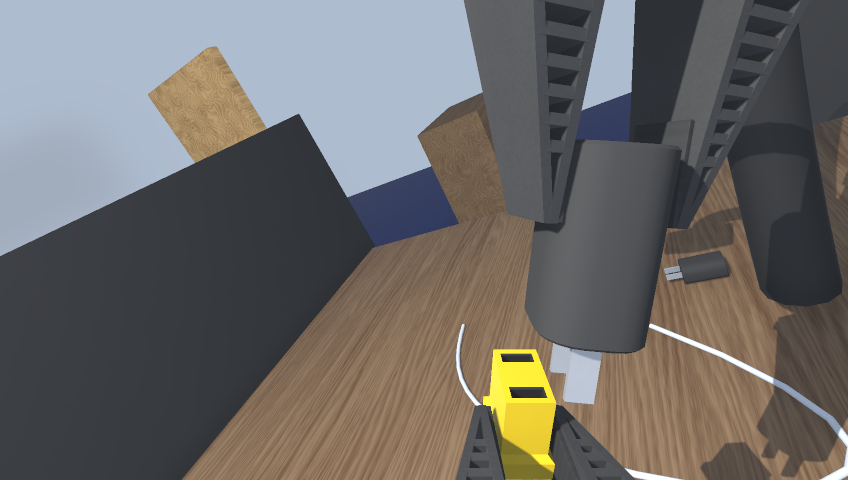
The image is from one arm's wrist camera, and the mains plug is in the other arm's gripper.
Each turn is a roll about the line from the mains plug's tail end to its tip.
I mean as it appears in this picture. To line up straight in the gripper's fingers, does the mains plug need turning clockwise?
no
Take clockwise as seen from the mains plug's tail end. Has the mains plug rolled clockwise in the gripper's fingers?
yes
